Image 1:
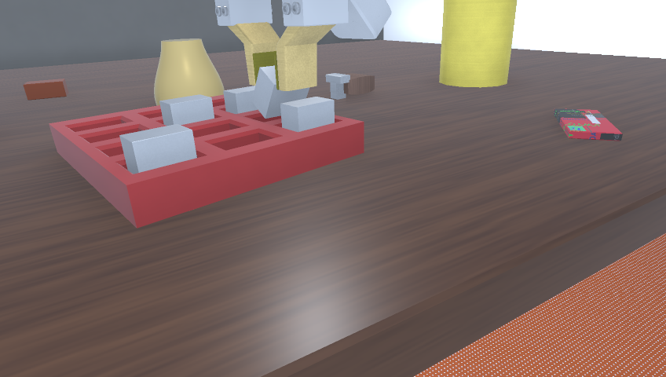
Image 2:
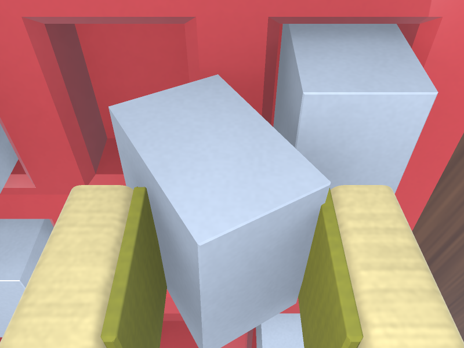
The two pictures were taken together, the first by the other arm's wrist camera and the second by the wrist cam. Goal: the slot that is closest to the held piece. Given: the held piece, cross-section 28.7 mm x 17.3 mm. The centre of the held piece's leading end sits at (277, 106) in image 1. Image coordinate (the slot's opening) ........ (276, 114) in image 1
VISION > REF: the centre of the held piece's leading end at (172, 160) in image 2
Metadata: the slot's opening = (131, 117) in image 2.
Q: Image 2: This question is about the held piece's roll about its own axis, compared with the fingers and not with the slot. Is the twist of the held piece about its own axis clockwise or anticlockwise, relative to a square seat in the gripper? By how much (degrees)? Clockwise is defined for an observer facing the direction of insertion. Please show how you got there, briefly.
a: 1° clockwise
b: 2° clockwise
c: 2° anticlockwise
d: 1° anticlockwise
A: Across its leading end, its midline runs from (124, 178) to (217, 144)
Square in the fingers, that would run from (124, 179) to (217, 143)
So it's rolled about 2° clockwise
Final answer: b
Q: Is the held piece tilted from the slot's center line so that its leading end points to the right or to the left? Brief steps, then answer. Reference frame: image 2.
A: Leading end at (172, 160)
20 mm back along its center line: (233, 245)
If it were straight, that would be at (158, 262)
The difference has a component of 70.7 px to the right
At about 7.13 px/mm, that's 70.7 / 7.13 = 9.9 mm
Its rear end leans asin(9.9 / 20) = 30° that way, so its leading end points to the left
Final answer: Left
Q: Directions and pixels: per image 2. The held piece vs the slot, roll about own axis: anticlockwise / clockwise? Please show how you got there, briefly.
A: Across its leading end, its midline runs from (124, 178) to (217, 144)
Matched to the slot, that would run from (124, 179) to (217, 143)
So it's rolled about 2° clockwise
Final answer: Clockwise
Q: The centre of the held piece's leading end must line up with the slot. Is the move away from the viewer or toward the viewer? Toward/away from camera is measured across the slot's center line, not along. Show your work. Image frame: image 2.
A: Image 2: leading end at (172, 160), slot at (131, 117)
Image 1: leading end at (277, 106), slot at (276, 114)
Let g be the gap along the axis, d the offset away from image 2's camera, and s the offset to the right in image 2
s ≈ 8.4 mm
In image 2 it looks 5.0 mm out along the axis: 0.64 g + 0.76 d - 0.07 s = 5.0
In image 1 it looks 4.8 mm out along the axis: 0.98 g - 0.07 d - 0.21 s = 4.8
Solving: g = 6.8 mm, d = 1.6 mm
Final answer: Toward
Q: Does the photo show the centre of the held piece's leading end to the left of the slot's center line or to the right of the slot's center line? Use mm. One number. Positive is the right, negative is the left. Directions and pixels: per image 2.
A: 8.4
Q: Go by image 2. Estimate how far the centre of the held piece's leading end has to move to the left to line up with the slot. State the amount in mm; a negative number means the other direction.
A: 8.4
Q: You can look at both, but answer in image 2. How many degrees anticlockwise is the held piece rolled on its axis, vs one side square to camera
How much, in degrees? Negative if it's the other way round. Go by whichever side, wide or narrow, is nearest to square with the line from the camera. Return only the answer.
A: -21
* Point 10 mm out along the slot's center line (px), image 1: (274, 99)
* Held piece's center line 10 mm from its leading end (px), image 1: (280, 94)
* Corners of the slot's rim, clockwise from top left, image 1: (247, 116), (286, 108), (304, 112), (264, 121)
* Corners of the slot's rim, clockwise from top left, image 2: (40, 30), (183, 30), (196, 181), (93, 181)
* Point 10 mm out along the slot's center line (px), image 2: (120, 157)
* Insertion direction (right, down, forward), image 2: [0.00, -0.72, 0.70]
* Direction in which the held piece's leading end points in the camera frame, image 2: [-0.52, -0.62, 0.59]
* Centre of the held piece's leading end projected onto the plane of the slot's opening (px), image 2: (176, 134)
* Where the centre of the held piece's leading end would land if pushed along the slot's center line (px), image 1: (277, 117)
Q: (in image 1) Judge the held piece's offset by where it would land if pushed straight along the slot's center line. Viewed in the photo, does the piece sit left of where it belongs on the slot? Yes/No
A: No
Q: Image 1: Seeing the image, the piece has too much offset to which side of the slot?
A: The right
